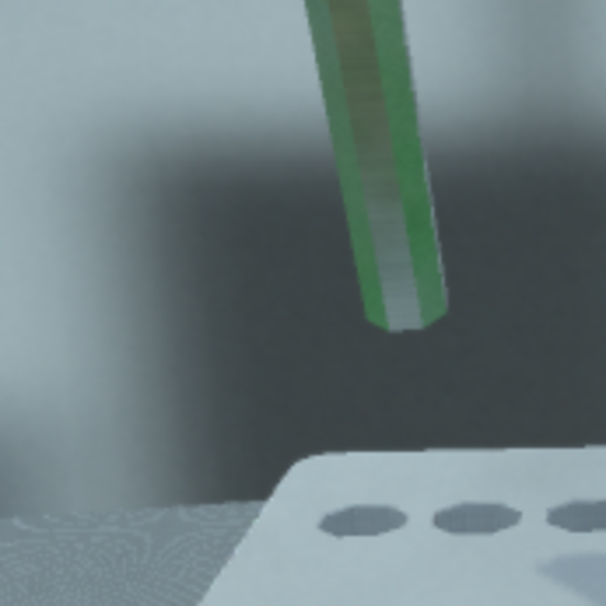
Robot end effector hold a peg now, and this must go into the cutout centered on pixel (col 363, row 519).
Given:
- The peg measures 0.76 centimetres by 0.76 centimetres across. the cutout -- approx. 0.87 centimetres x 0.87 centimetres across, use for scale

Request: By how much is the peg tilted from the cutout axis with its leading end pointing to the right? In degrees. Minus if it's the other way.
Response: 5

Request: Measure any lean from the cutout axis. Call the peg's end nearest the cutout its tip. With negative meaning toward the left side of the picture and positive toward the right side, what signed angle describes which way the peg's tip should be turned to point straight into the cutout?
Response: -5°

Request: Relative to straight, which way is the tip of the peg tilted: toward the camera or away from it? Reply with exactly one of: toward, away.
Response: away

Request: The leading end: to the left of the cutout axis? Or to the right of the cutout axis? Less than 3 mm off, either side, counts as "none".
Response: right
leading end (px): (407, 307)
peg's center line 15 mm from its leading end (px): (382, 166)
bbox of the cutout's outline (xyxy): [318, 503, 408, 535]
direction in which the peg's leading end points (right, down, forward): [0.05, 0.75, 0.66]
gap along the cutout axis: 21.7 mm
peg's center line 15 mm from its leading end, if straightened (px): (394, 147)
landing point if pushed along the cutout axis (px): (424, 517)
